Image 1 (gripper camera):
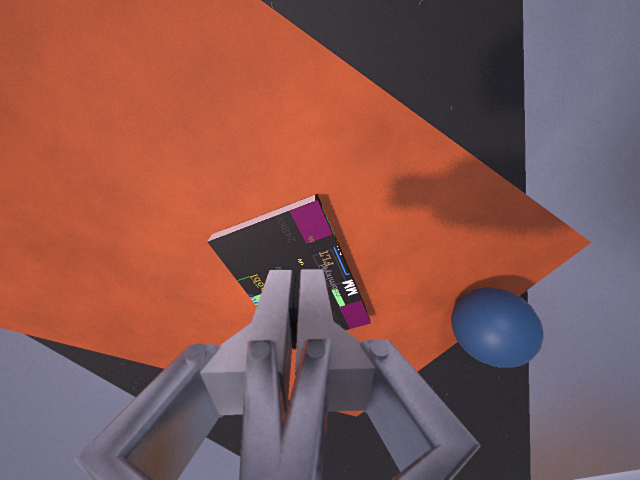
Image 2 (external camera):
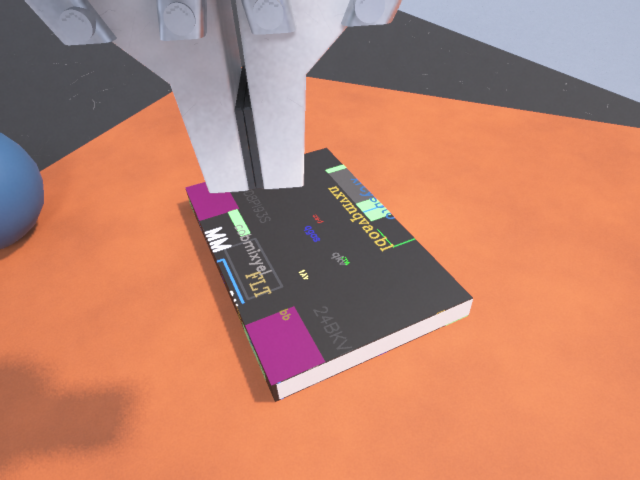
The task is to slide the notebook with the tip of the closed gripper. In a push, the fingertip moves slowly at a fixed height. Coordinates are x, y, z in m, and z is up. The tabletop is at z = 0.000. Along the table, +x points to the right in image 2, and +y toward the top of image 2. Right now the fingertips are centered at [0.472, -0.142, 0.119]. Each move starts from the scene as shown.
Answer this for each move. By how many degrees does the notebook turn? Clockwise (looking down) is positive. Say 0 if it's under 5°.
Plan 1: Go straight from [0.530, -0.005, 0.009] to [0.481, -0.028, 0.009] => -6
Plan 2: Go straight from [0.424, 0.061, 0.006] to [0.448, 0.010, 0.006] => 0
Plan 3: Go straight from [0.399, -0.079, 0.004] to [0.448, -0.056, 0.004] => 0
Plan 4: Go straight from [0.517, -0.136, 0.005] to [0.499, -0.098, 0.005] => 0
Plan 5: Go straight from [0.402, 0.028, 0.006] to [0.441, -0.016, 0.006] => 0
